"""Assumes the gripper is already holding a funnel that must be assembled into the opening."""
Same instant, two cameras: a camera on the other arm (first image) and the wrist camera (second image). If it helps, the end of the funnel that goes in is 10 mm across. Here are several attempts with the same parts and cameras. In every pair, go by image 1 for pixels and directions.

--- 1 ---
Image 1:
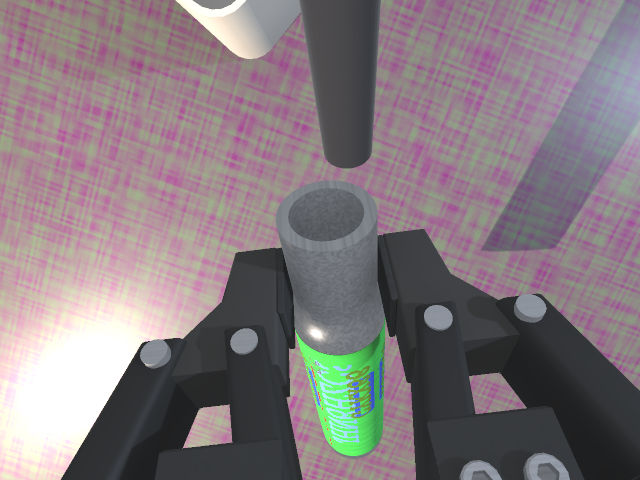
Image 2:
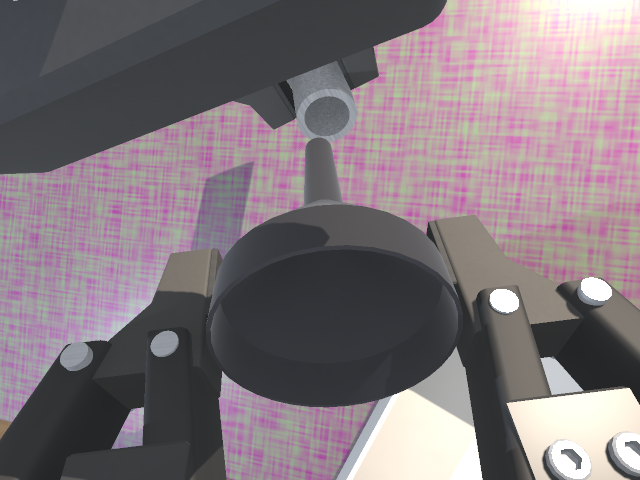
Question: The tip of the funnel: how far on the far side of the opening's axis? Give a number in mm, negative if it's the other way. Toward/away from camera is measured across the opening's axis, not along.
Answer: 0.4
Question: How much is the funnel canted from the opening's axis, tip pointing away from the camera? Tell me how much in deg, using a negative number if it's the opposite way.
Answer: 10
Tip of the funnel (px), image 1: (347, 150)

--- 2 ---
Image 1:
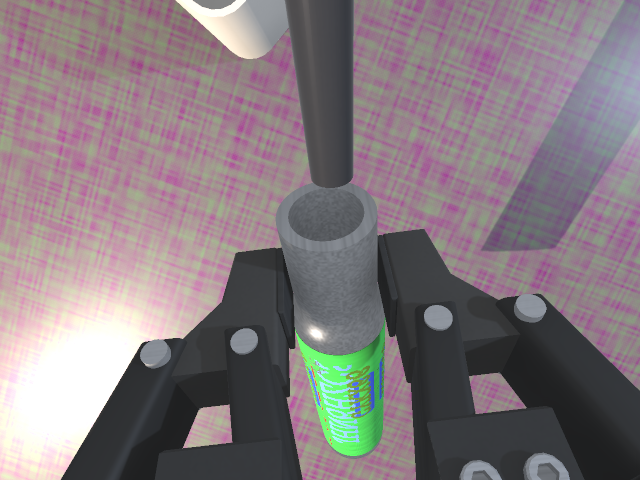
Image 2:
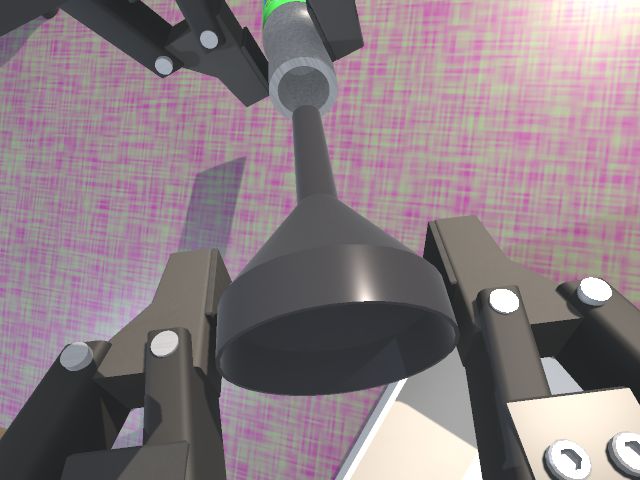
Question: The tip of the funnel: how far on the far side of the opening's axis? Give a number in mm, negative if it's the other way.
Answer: 4.7
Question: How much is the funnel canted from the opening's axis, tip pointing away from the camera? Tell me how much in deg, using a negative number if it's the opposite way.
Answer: -5
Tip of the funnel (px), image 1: (331, 175)

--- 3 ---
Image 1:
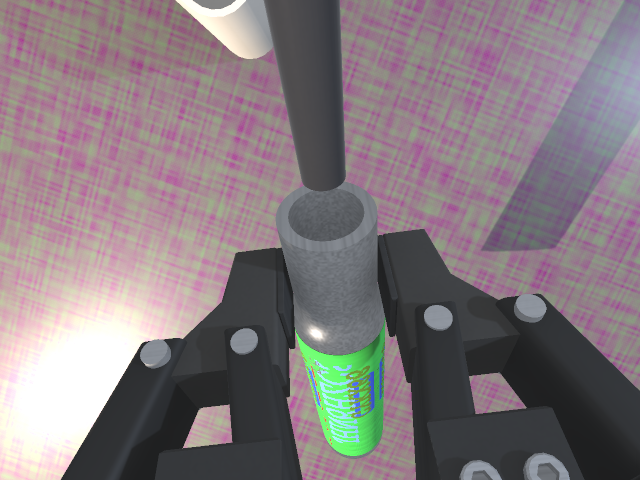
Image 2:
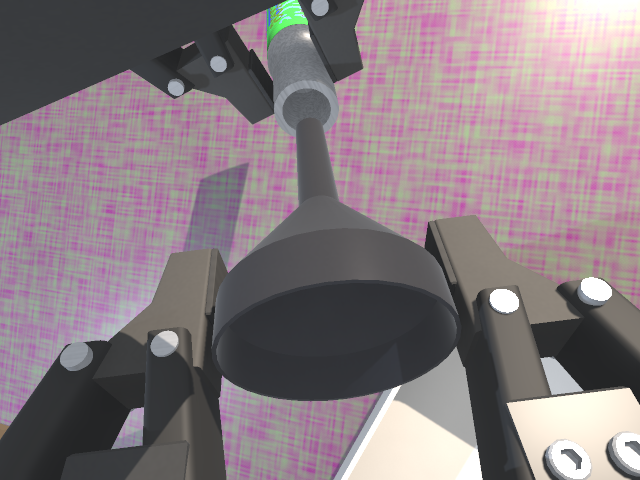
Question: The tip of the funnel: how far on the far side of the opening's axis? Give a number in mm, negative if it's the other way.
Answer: 1.5
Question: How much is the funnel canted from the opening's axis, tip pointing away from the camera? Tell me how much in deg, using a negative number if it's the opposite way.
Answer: 0
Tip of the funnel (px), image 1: (323, 176)

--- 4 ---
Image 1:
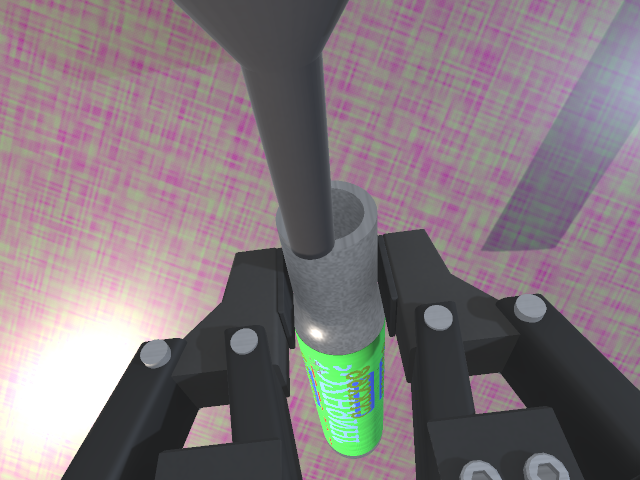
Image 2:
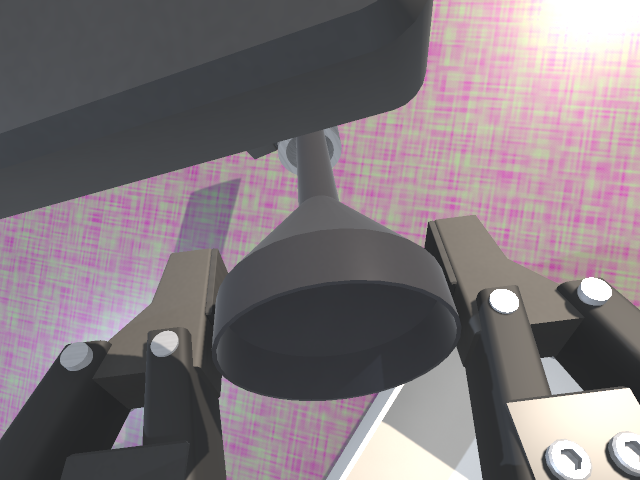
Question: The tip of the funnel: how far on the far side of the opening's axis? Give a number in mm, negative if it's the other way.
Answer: -7.2
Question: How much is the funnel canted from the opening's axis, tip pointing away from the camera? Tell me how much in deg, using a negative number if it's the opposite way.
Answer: 0
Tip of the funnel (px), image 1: (312, 242)

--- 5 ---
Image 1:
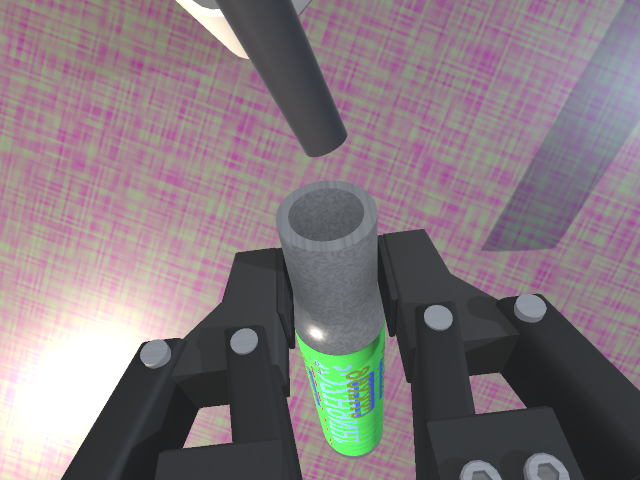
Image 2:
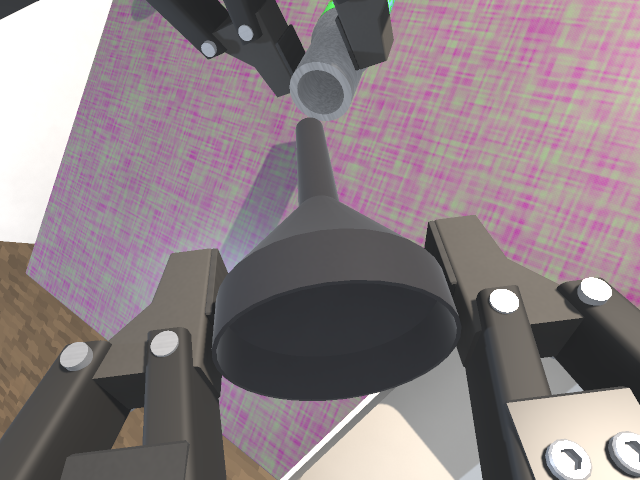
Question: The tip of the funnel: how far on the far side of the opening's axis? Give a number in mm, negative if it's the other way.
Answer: 3.6
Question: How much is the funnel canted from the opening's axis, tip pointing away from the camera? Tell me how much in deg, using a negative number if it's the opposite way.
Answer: -7
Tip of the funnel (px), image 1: (326, 142)

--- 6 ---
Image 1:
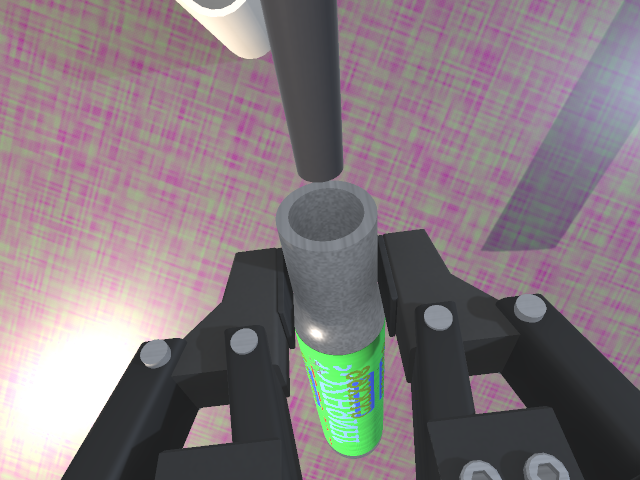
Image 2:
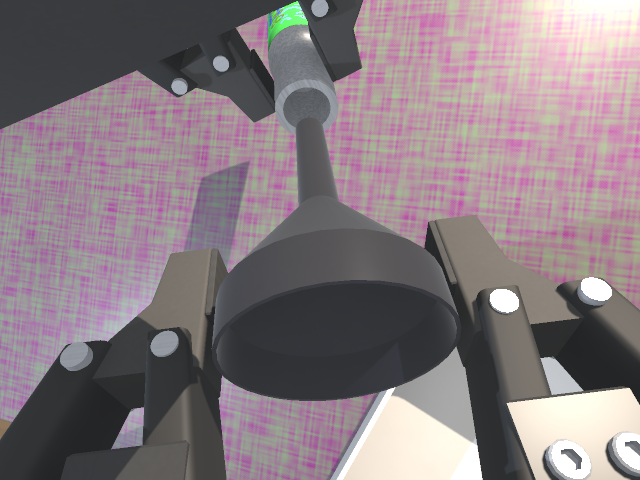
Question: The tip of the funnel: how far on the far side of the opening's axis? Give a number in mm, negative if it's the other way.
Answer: 0.0
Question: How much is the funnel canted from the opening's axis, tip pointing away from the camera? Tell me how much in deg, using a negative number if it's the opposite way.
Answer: 0
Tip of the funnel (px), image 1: (320, 167)
